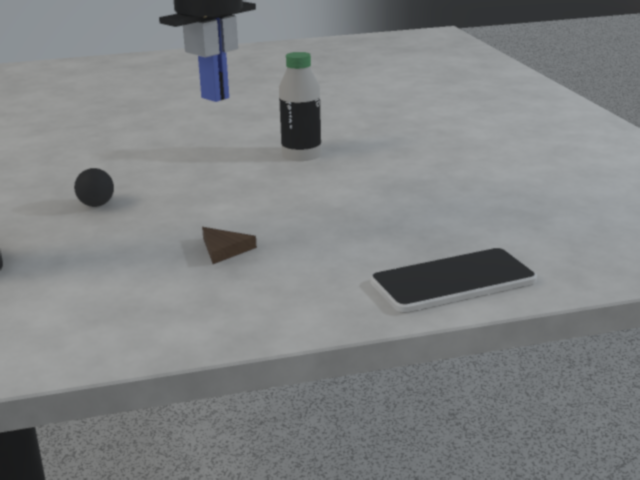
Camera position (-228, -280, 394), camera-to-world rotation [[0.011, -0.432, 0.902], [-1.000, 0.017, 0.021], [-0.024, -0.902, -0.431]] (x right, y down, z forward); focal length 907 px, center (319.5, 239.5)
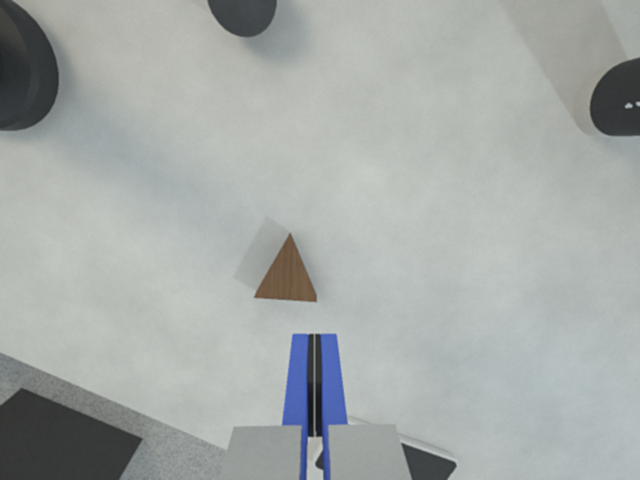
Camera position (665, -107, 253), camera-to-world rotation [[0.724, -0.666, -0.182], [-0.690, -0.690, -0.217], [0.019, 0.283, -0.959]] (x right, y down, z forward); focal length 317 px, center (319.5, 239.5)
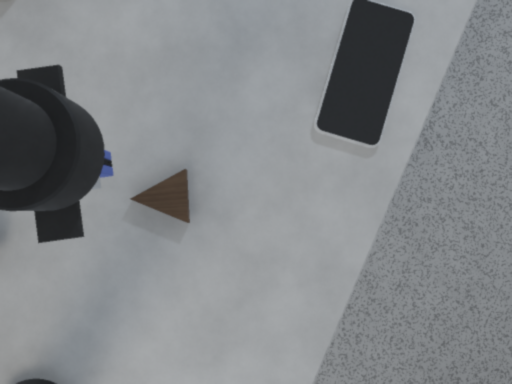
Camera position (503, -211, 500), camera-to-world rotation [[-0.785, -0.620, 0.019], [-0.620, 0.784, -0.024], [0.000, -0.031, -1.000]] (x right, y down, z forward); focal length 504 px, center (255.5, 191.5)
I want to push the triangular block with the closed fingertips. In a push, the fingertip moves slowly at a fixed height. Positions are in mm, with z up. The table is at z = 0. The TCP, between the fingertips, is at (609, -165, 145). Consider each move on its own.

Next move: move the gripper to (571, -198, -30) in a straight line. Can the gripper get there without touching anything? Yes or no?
No

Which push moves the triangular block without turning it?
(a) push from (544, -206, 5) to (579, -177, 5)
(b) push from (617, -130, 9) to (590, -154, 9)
(b)

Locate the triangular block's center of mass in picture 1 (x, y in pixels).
(223, 243)
